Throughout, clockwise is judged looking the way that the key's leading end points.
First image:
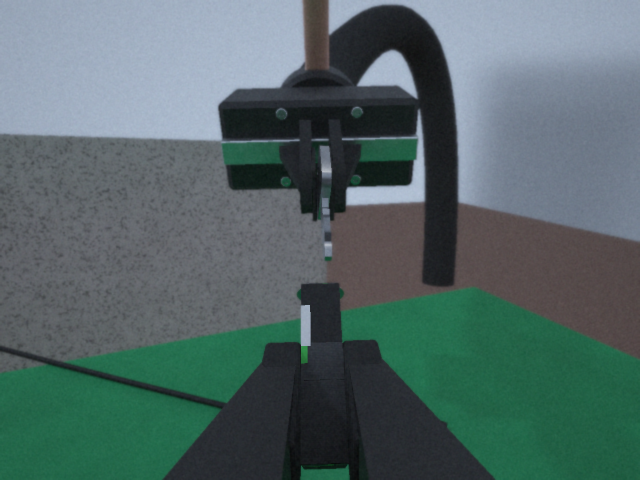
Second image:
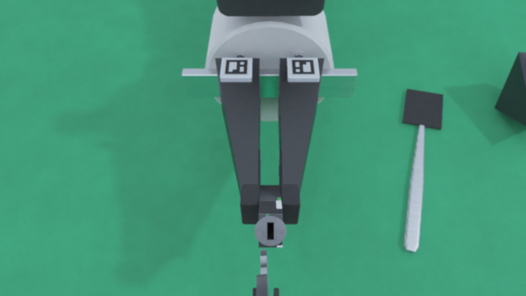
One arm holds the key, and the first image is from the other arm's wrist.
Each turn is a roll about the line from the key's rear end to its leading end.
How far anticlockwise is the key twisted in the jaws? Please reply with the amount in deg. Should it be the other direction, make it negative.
5
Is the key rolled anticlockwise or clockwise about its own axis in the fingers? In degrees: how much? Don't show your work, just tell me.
Anticlockwise, 5°
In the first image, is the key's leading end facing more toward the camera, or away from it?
Toward
